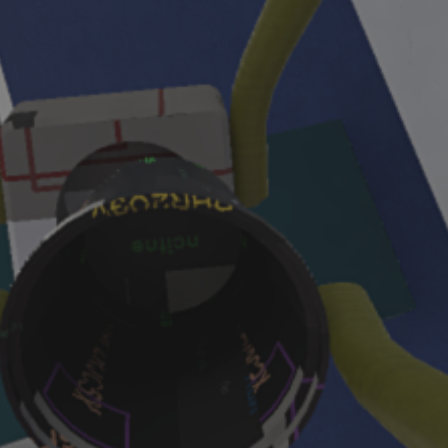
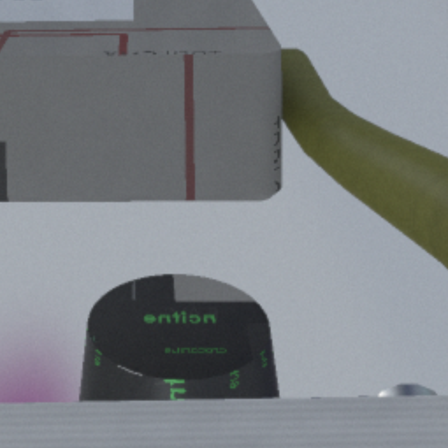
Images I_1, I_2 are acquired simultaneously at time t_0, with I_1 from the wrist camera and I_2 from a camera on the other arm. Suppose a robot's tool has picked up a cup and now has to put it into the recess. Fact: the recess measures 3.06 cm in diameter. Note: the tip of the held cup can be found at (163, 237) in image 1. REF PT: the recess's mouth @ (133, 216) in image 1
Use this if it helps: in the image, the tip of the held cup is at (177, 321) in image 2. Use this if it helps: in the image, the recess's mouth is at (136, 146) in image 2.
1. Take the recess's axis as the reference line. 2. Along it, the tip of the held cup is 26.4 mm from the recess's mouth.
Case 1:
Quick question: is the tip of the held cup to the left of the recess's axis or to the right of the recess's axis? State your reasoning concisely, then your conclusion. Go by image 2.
Tip at (177, 321), recess at (136, 146)
Gap along the axis ≈ 26.4 mm
Pushed straight in, it lands at (175, 156)
Its miss has a component of 39.1 px right
Scale that way ≈ 6.43 px/mm
Offset = 39.1 / 6.43 = 6.1 mm
Final answer: right
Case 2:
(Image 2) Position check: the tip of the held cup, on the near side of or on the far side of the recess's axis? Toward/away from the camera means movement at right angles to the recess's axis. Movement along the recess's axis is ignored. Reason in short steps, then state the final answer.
Image 2: tip at (177, 321), recess at (136, 146)
Image 1: tip at (163, 237), recess at (133, 216)
Let g be the gap along the axis, d the offset away from image 2's camera, and s the offset to the right in image 2
s ≈ 6.1 mm
In image 2 it looks 26.2 mm out along the axis: 0.93 g - 0.36 d + 0.01 s = 26.2
In image 1 it looks 3.2 mm out along the axis: 0.31 g + 0.93 d - 0.18 s = 3.2
Solving: g = 26.5 mm, d = -4.2 mm
Final answer: near side
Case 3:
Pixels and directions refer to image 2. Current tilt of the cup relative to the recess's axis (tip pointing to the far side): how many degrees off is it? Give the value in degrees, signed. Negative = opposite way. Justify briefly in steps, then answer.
Tip at (177, 321)
10 mm back along its center line: (178, 382)
If it were straight, that would be at (178, 382)
The difference has a component of 0.0 px to the far side
At about 4.15 px/mm, that's 0.0 / 4.15 = 0.0 mm
Its tail end leans asin(0.0 / 10) = 0° that way
Final answer: 0
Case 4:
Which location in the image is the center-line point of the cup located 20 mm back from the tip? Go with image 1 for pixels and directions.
(163, 281)
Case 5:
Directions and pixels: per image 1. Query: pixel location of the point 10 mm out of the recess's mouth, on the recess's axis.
(132, 233)
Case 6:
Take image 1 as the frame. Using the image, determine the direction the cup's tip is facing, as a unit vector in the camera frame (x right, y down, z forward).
[-0.02, -0.21, 0.98]
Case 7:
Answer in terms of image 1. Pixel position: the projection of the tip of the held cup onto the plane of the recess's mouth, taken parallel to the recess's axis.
(162, 193)
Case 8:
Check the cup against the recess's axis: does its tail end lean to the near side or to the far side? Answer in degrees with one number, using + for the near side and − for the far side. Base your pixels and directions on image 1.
0
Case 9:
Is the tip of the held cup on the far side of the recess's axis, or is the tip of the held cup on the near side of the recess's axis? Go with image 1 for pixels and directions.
near side
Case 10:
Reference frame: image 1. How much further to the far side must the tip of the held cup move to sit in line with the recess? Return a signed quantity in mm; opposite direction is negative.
5.0
